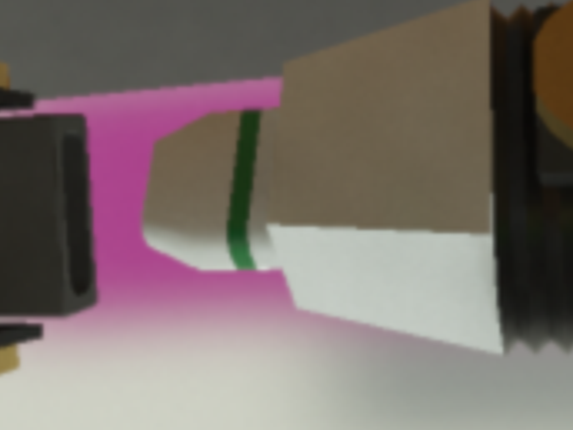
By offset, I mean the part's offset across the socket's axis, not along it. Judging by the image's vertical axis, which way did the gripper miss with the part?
Up
